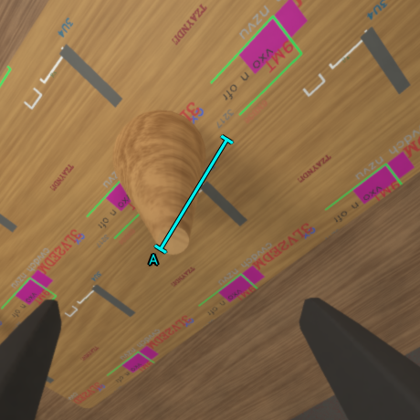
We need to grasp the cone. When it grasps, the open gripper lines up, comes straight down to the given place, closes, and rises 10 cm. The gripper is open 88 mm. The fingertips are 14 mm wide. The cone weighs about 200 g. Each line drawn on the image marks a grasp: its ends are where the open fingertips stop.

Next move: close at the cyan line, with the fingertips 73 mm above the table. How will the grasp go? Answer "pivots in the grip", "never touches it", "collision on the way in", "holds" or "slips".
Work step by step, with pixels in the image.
Open fingertips: (160, 249) and (226, 139)
Way in: clear.
The fingers overlap it by 40 mm from their tips.
They meet a corner or a slope.
That's too steep for friction to hold.
Answer: slips
